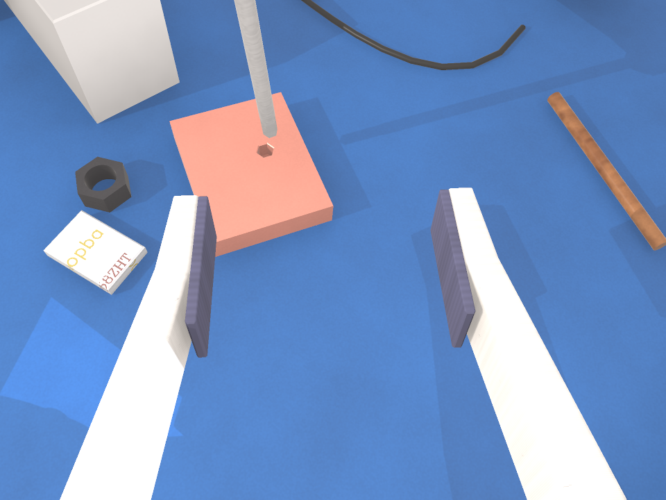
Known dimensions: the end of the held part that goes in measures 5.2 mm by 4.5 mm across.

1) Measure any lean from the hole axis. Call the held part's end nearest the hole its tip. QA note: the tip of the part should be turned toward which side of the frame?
Left
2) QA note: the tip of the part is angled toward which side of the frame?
Right
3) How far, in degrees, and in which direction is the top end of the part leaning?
4° to the left
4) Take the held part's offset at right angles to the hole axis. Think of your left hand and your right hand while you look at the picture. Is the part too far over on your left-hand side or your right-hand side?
It's too far over on the right-hand side.
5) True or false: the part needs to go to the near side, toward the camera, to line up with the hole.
True
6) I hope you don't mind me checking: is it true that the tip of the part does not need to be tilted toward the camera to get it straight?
No
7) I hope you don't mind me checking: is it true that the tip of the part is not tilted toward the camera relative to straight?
Yes
